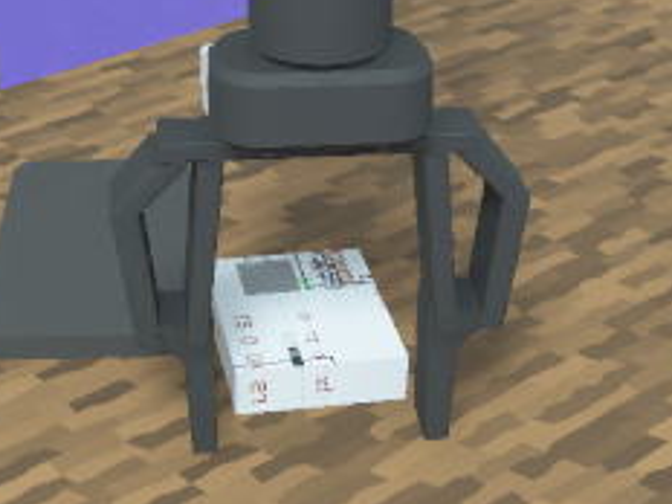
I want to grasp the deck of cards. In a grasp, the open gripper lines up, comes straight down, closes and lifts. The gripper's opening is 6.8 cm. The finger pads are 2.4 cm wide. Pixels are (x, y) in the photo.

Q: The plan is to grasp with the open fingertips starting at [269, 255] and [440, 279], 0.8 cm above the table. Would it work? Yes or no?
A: No
